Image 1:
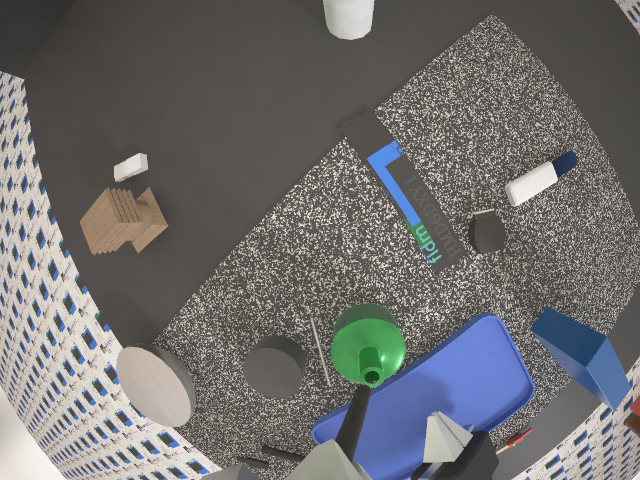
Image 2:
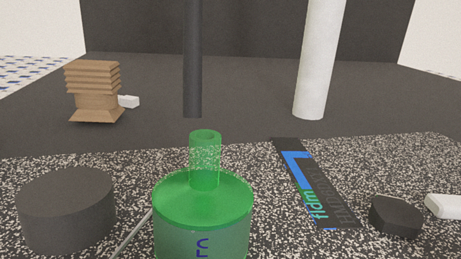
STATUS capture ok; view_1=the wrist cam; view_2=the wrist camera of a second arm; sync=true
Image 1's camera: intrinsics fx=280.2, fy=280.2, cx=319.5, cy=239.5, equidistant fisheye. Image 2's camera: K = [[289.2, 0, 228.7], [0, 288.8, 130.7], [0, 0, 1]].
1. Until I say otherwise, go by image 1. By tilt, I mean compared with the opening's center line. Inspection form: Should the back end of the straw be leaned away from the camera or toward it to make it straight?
The back end should be leaned 14° away from the camera.
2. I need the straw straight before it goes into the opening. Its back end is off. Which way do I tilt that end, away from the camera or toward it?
Away from the camera.
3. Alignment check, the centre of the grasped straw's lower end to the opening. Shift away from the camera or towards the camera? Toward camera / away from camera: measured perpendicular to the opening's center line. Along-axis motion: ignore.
towards
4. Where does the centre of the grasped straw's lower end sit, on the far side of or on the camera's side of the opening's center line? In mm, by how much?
far side, 3 mm
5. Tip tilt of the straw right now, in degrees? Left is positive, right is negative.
-8°
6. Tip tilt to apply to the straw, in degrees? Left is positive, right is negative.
+8°
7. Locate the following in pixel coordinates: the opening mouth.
(371, 377)
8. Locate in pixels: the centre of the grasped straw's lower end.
(363, 391)
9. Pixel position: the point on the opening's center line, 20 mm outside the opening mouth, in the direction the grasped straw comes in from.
(374, 394)
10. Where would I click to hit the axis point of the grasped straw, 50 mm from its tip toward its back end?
(351, 427)
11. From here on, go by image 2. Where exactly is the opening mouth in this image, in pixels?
(205, 135)
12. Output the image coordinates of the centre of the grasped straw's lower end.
(192, 117)
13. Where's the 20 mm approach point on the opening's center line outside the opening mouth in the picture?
(206, 100)
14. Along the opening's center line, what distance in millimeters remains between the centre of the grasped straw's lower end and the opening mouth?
11 mm
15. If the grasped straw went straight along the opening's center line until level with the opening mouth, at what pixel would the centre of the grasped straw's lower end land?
(192, 135)
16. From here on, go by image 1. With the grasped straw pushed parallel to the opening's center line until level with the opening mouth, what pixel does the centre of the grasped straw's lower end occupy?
(362, 382)
